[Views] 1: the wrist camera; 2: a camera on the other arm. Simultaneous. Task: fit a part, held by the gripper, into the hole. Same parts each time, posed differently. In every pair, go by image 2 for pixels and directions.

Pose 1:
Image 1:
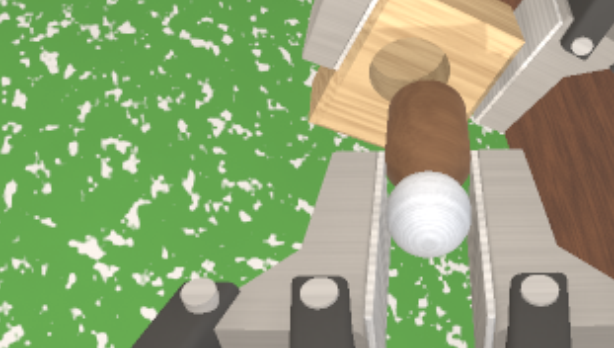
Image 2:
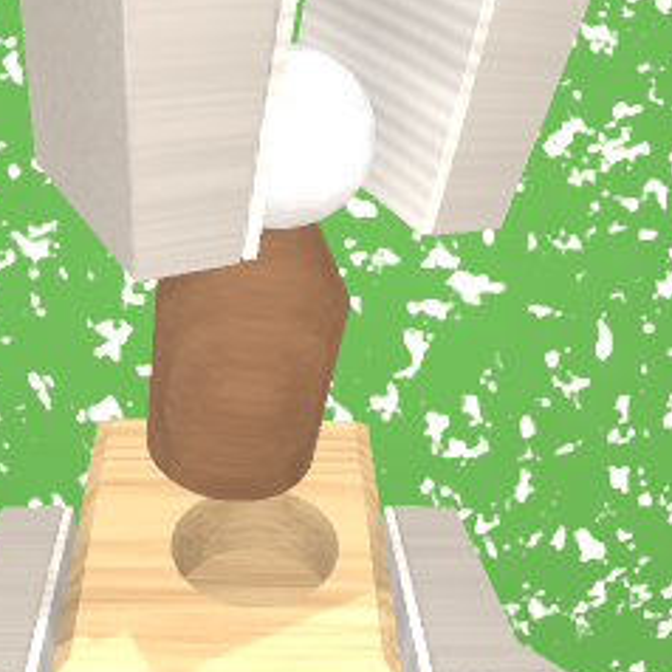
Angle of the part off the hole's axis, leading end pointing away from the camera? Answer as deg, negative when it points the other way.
3

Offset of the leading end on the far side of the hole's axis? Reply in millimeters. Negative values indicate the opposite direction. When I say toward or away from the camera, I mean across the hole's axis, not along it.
-0.8

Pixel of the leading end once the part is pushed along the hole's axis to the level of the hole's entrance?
(230, 548)

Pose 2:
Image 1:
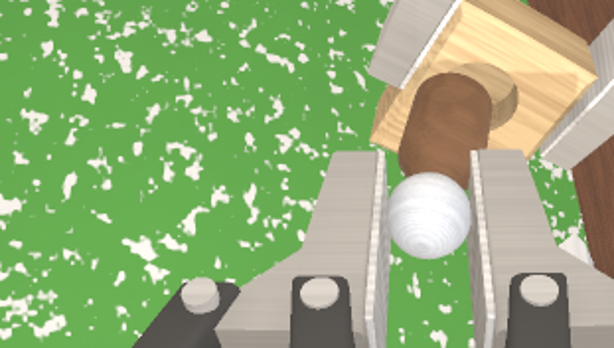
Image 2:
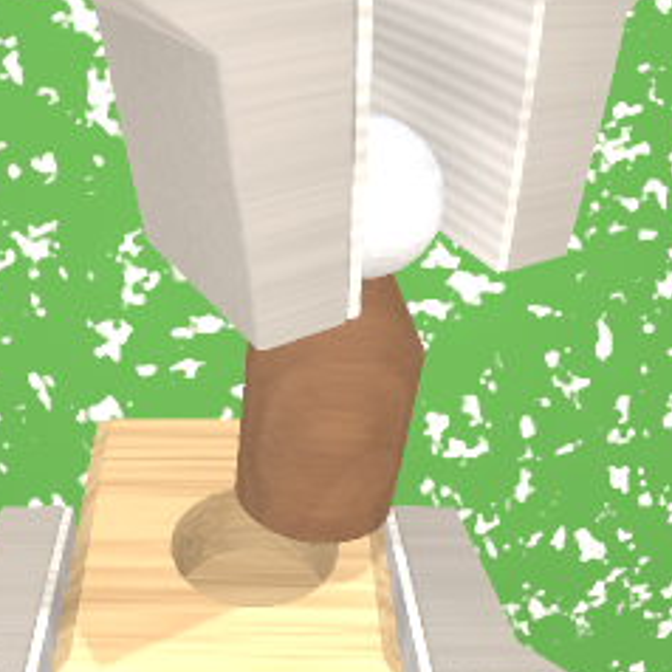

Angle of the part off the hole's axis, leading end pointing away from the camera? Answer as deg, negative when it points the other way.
-6

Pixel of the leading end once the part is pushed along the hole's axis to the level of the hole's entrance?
(308, 546)

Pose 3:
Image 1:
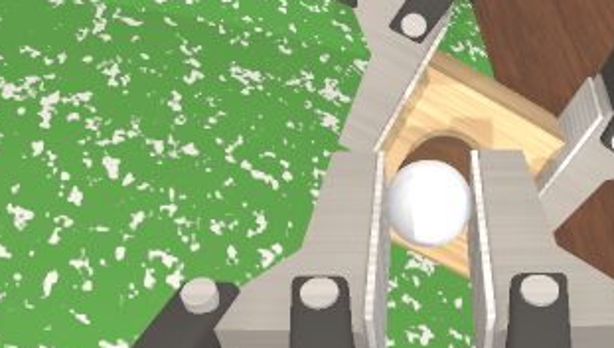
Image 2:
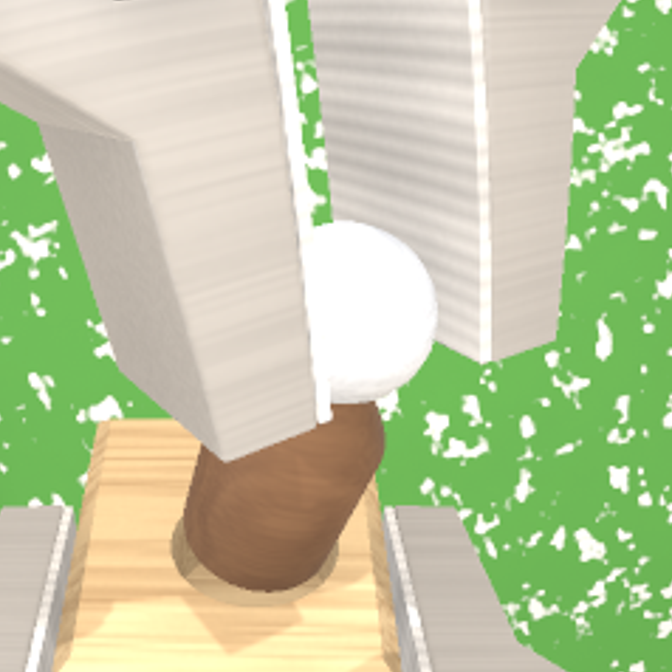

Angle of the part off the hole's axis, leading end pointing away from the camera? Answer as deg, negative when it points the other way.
12

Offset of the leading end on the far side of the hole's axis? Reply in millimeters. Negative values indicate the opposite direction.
0.0

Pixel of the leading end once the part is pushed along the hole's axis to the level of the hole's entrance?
(256, 543)

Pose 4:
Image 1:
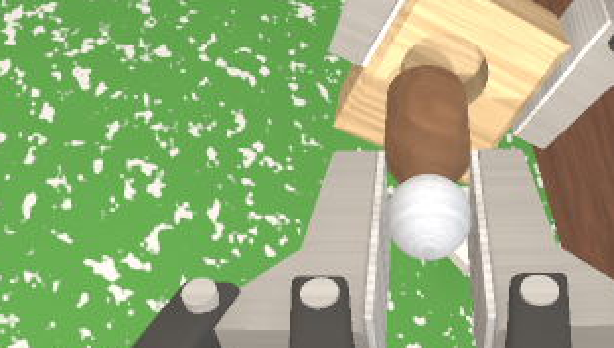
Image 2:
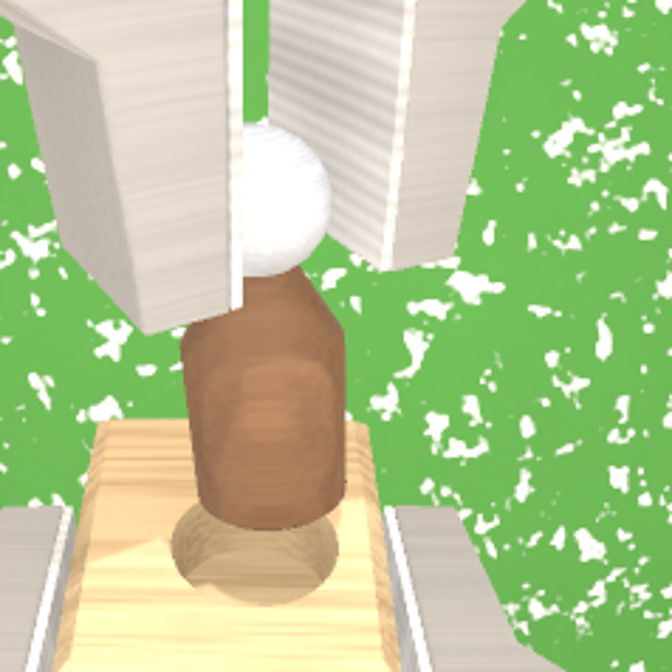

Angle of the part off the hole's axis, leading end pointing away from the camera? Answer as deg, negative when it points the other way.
-8

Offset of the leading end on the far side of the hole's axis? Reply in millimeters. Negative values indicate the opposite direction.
4.2

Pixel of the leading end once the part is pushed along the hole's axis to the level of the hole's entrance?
(271, 516)
